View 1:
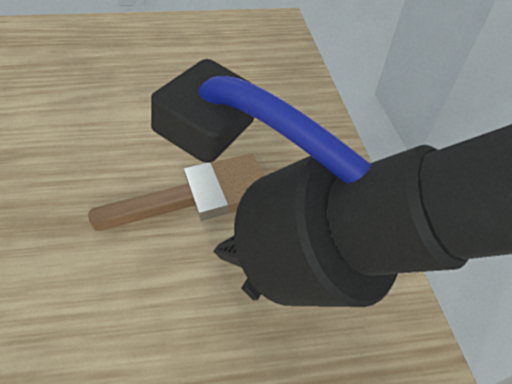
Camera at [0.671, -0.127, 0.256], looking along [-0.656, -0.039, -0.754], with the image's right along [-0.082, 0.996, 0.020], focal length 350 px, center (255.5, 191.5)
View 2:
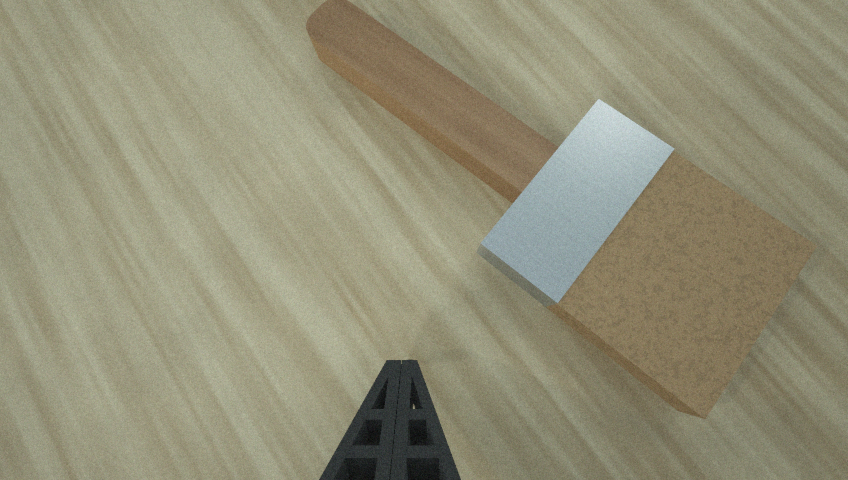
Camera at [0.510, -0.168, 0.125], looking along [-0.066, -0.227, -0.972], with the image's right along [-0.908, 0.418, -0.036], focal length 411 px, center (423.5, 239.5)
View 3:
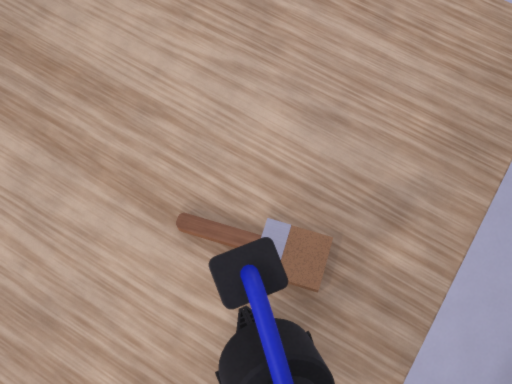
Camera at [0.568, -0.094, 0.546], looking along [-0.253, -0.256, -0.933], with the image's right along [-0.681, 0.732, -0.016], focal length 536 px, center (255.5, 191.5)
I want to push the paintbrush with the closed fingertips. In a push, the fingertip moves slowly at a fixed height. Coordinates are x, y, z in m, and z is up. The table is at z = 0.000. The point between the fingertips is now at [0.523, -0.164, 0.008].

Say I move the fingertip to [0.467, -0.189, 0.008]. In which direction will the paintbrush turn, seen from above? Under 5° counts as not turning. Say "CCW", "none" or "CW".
none
